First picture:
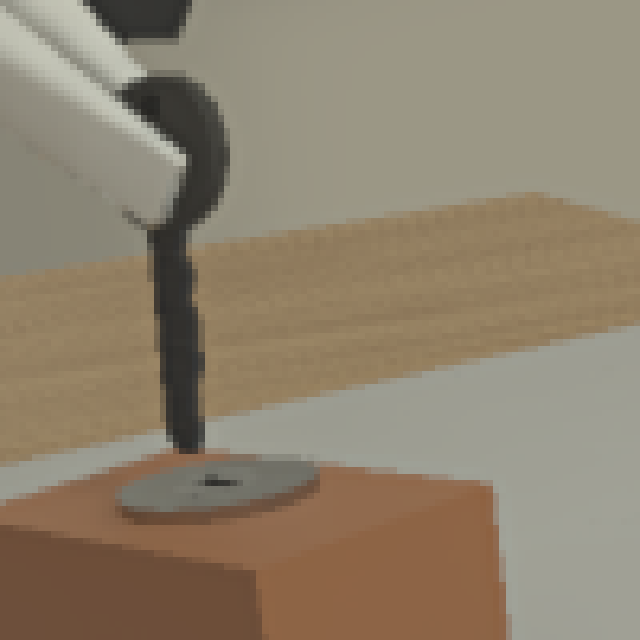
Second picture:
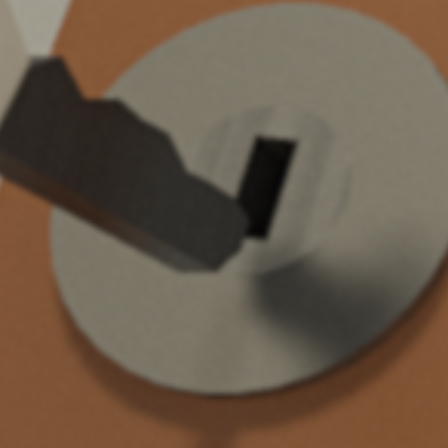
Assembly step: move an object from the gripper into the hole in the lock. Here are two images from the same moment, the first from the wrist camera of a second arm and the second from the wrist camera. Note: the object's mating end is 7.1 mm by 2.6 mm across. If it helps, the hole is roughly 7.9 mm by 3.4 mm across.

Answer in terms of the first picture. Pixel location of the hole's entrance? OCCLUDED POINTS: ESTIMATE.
[216, 482]
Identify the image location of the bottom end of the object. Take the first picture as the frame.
[190, 454]
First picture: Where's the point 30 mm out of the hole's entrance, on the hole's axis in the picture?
[188, 281]
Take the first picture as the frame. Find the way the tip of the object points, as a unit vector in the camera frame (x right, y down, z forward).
[0.09, 0.97, 0.22]
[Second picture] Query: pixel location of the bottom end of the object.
[227, 234]
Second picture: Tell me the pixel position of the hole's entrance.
[261, 187]
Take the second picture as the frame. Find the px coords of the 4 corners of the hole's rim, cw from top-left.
[255, 135], [299, 140], [267, 241], [222, 236]
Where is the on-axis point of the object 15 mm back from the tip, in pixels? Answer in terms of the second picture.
[124, 171]
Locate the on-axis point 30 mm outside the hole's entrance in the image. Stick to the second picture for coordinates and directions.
[83, 43]
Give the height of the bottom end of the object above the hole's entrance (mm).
4.1
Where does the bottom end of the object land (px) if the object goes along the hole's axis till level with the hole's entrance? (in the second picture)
[248, 249]
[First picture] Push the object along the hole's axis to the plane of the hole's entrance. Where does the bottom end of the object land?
[194, 480]
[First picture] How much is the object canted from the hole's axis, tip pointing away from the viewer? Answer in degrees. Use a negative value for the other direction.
-2
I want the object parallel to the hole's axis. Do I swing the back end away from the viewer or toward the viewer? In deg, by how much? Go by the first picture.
2° toward
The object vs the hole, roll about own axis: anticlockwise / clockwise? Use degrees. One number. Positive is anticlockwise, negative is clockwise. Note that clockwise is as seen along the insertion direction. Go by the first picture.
7
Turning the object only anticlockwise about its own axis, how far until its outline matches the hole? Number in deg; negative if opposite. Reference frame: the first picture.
-7
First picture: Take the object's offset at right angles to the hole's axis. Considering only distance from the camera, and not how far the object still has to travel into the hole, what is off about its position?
It is too far from the camera
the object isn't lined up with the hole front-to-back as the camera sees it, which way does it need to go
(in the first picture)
forward, toward the camera
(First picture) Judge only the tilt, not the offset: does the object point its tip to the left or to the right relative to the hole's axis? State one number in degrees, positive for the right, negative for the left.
-3
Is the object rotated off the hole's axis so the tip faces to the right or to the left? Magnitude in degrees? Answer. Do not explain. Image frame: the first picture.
3° left
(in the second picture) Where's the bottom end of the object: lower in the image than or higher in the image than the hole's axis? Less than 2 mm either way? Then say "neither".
lower
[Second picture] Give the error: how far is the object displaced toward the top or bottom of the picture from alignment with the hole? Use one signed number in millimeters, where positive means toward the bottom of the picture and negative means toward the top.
+4.7 mm
